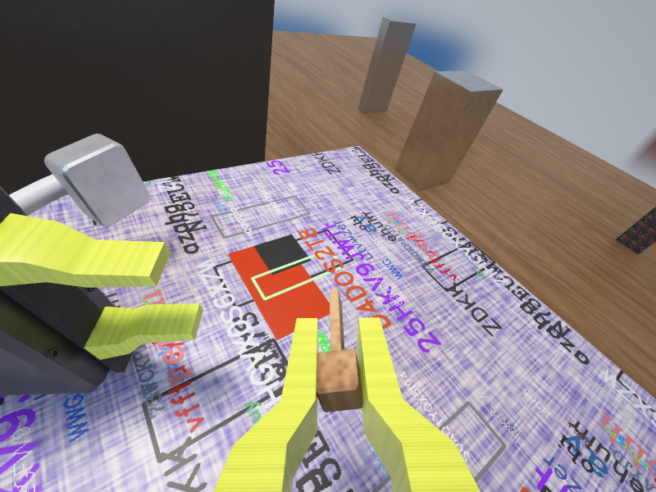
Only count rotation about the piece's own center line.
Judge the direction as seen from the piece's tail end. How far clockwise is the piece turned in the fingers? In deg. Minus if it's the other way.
-11
